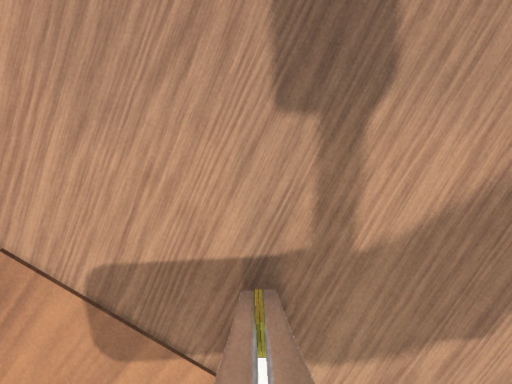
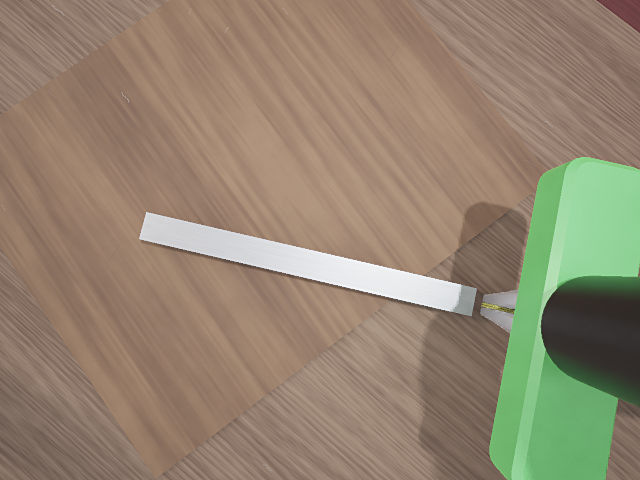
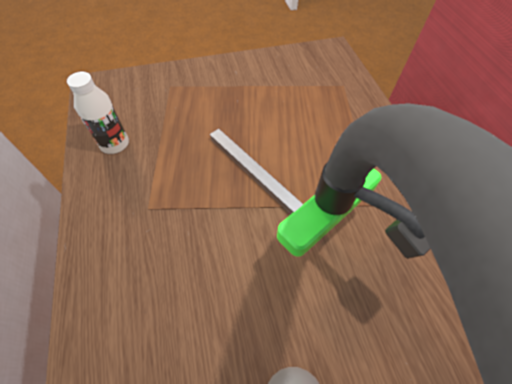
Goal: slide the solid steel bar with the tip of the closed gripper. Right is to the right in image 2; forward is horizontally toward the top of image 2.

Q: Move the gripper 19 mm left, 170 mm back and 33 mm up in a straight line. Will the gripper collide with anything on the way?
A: No.
